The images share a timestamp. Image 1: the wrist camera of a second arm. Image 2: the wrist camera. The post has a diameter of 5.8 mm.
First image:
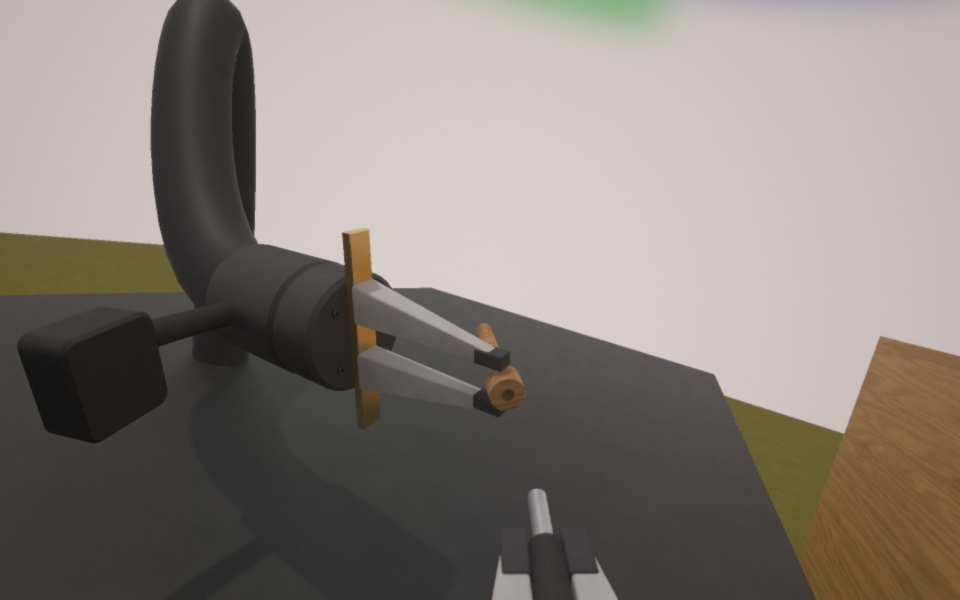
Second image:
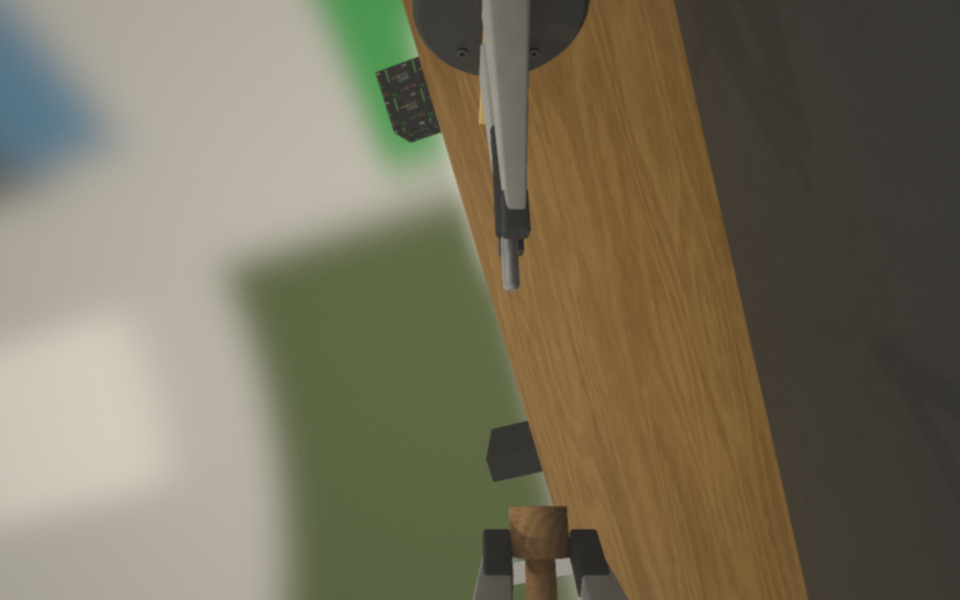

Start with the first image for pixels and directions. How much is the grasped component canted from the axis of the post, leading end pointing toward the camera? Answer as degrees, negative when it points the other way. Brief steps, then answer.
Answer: Leading end at (507, 395)
50 mm back along its center line: (489, 345)
If it were straight, that would be at (502, 348)
The difference has a component of 5.1 px toward the camera
At about 1.67 px/mm, that's 5.1 / 1.67 = 3.1 mm
Its tail end leans asin(3.1 / 50) = 4° that way, so its leading end points away from the camera
So: -4

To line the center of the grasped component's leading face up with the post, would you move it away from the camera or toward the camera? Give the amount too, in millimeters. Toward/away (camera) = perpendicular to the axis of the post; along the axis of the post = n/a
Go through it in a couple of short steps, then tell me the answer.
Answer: The first image: leading end at (507, 395), post at (536, 493)
The second image: leading end at (537, 506), post at (511, 290)
Let g be the gap along the axis, d the offset away from the first image's camera, and s the offset to the right in the first image
s ≈ -5.5 mm
In the first image it looks 42.2 mm out along the axis: 0.66 g - 0.75 d - 0.02 s = 42.2
In the second image it looks 63.2 mm out along the axis: 0.96 g + 0.07 d + 0.27 s = 63.2
Solving: g = 67.2 mm, d = 3.0 mm
So: Toward, 3.0 mm

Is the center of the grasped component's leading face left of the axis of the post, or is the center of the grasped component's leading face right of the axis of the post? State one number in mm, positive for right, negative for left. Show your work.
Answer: Leading end at (507, 395), post at (536, 493)
Gap along the axis ≈ 67.2 mm
Pushed straight on, it lands at (519, 503)
Its miss has a component of 17.5 px left
Scale that way ≈ 3.16 px/mm
Offset = 17.5 / 3.16 = 5.5 mm
So: -5.5

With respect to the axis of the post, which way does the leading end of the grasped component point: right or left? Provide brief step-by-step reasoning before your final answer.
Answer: Leading end at (507, 395)
50 mm back along its center line: (489, 345)
If it were straight, that would be at (502, 348)
The difference has a component of 12.5 px left
At about 1.83 px/mm, that's 12.5 / 1.83 = 6.8 mm
Its tail end leans asin(6.8 / 50) = 8° that way, so its leading end points right
So: Right
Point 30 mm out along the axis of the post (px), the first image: (527, 437)
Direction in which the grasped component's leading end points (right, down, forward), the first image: [0.15, 0.36, -0.92]
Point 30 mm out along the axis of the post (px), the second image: (516, 379)
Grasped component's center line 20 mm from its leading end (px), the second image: (541, 585)
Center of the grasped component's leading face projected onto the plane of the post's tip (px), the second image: (524, 285)

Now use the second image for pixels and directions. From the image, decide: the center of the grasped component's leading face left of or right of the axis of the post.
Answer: Right

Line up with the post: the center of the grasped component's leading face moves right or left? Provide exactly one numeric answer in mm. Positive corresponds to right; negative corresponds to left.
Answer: -4.2
